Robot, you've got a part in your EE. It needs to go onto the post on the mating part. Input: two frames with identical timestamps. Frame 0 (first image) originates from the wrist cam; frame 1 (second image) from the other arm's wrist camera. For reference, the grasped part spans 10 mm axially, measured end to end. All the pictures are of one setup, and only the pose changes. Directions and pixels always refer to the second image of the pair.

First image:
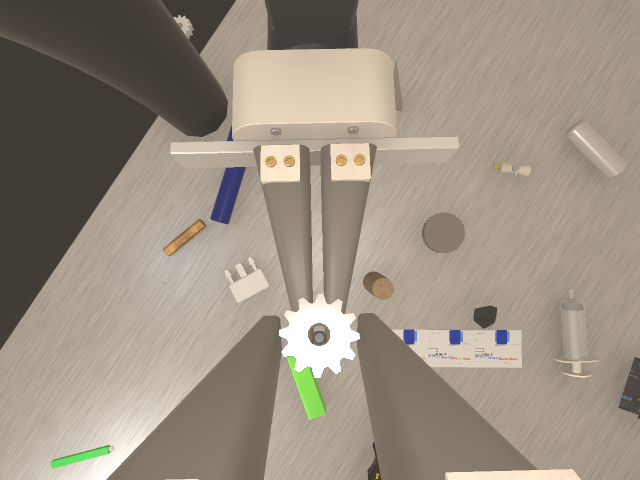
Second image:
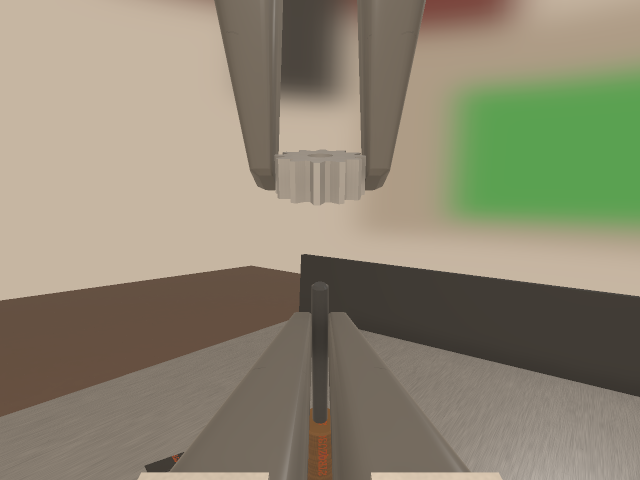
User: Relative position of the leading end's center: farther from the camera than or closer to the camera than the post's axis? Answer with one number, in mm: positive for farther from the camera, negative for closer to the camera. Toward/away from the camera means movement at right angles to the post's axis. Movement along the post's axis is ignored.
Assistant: 1
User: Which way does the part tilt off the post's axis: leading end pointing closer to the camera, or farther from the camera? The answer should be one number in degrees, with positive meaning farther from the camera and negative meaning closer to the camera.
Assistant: 0
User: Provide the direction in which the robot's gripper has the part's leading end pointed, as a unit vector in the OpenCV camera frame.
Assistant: [0.00, 0.94, 0.35]

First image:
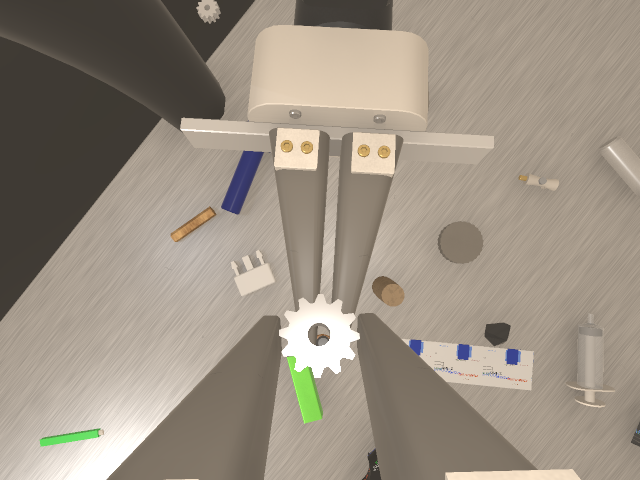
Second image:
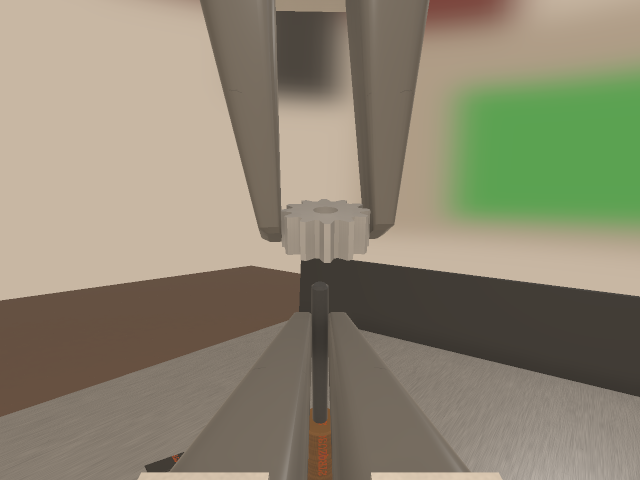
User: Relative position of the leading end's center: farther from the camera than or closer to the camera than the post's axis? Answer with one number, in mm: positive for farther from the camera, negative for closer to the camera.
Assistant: -1
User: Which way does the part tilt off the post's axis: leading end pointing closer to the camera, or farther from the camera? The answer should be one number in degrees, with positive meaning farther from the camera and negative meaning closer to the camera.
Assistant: 0
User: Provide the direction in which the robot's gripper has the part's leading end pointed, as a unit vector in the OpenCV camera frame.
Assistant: [0.00, 0.94, 0.35]
